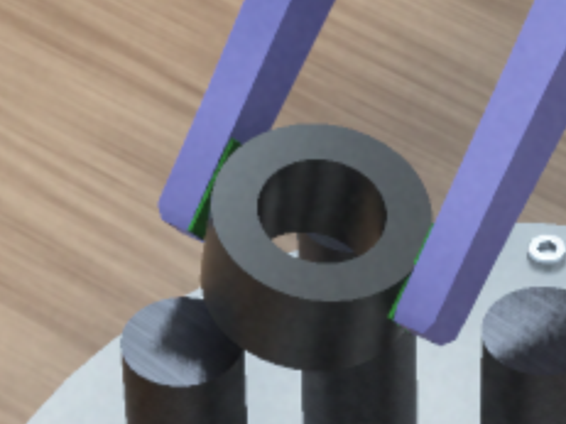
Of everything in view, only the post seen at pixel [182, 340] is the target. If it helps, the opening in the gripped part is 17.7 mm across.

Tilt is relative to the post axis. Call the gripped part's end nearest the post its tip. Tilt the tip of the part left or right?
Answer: Right
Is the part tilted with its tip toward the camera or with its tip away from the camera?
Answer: It's tilted 9° with its tip away from the camera.
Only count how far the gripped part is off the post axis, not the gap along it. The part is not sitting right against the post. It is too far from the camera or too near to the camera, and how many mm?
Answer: Too far from the camera, by 4 mm.
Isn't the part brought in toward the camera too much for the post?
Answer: No
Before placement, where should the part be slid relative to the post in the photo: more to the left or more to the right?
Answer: It should be slid more to the left.
